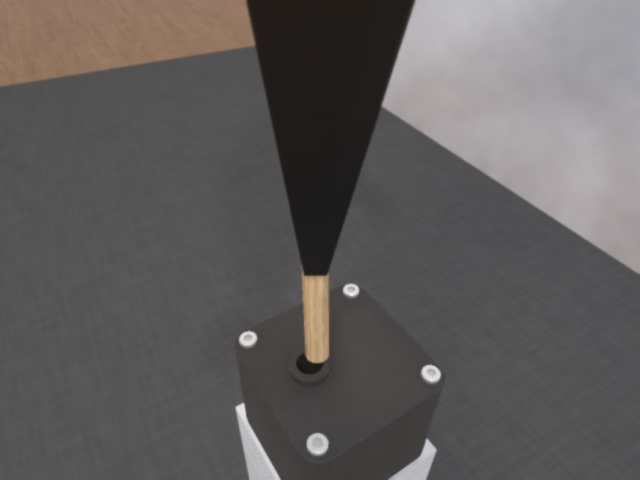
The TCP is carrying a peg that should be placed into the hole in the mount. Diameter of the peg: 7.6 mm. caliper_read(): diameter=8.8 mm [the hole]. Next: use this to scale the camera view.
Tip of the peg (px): (317, 354)
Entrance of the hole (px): (309, 362)
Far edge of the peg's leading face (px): (317, 345)
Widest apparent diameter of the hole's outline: 27 px
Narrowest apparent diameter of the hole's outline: 23 px
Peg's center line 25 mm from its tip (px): (315, 293)
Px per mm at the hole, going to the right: 3.1
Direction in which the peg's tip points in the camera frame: [0.01, 0.84, 0.54]
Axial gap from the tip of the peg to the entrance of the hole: 0.7 mm
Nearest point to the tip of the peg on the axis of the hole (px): (309, 361)
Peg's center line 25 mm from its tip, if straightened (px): (317, 301)
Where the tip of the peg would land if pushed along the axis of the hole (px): (317, 355)

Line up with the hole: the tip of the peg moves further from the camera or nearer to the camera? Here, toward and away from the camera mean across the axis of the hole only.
Nearer

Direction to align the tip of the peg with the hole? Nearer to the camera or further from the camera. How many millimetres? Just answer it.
Nearer, 3.0 mm

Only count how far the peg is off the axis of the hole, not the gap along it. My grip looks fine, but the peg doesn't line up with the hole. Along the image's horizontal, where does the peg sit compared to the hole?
To the right of it.

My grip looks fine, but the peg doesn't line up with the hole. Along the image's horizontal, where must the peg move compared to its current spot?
To the left of it.

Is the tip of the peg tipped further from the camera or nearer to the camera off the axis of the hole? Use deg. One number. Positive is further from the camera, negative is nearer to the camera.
-8

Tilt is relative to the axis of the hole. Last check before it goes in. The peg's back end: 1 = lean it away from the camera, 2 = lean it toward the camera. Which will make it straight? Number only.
2
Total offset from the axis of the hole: 3.8 mm
